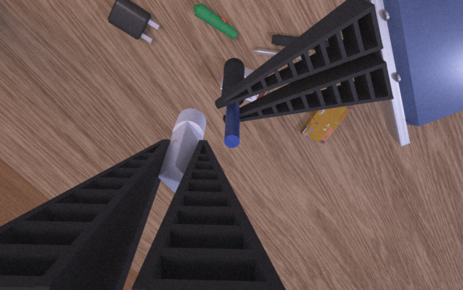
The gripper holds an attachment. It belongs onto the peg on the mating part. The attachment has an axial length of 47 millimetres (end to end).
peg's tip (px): (231, 141)
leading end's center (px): (191, 121)
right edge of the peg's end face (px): (239, 142)
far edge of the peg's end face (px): (230, 147)
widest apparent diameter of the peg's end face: 16 px
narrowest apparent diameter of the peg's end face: 13 px
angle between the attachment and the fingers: 7.7°
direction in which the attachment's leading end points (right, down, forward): [0.02, -0.49, 0.87]
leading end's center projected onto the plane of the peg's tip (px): (192, 120)
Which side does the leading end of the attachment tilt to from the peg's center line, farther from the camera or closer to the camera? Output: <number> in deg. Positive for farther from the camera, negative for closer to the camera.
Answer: +5.1
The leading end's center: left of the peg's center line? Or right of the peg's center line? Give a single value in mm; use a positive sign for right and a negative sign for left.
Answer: -20.0
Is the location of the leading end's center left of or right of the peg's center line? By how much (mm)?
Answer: left, 20.0 mm
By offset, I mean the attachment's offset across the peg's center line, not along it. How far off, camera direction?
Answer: 9.0 mm too close to the camera.
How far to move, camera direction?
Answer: 9.0 mm away from the camera.
